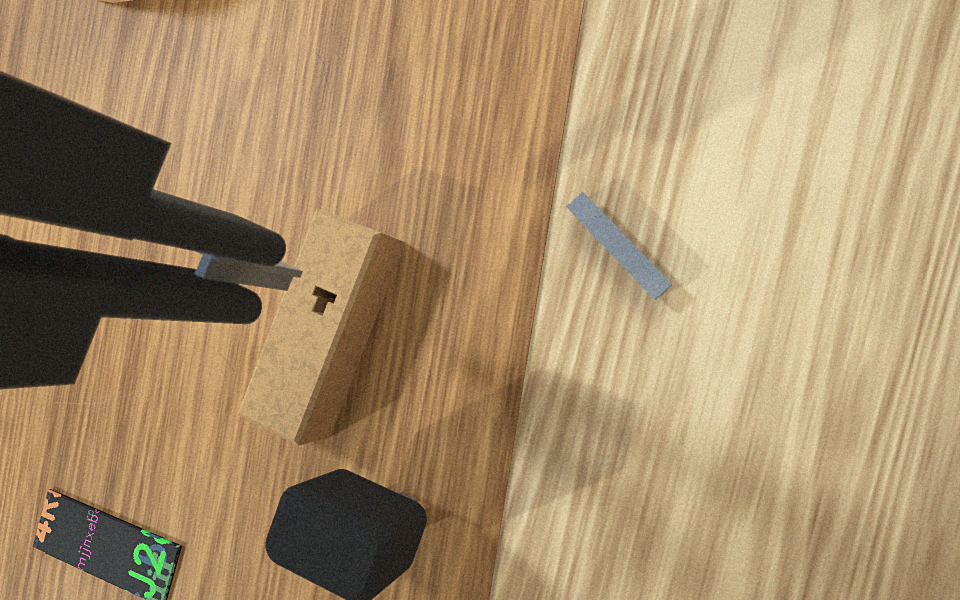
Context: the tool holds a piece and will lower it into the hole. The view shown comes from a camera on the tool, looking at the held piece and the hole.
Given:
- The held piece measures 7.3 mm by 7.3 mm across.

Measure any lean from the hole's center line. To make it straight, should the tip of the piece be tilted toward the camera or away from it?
The tip should be tilted 2° toward the camera.
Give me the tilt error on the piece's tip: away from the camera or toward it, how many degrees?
Away from the camera, 2°
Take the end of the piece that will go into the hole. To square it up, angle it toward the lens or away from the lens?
Toward the lens
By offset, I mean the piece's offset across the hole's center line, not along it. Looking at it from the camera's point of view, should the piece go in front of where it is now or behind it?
behind
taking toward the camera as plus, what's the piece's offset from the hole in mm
+1.3 mm
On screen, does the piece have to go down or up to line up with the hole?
Down
